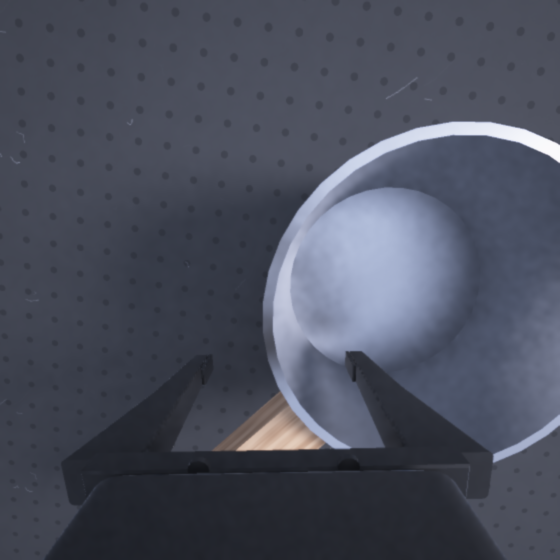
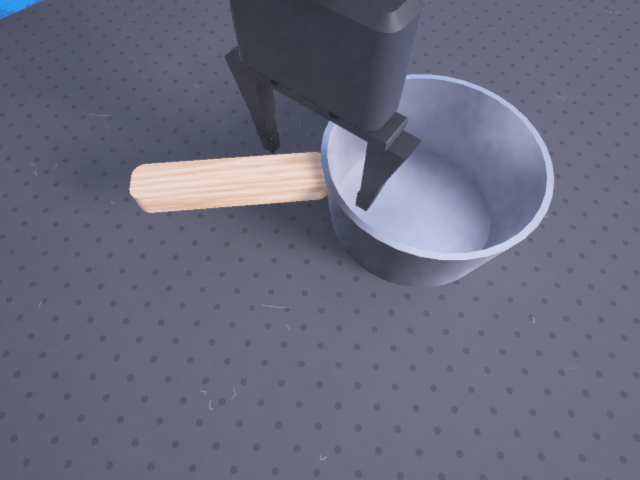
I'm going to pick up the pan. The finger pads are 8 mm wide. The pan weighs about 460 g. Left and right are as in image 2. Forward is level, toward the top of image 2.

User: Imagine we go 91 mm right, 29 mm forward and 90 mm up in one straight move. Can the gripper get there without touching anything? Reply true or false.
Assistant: true
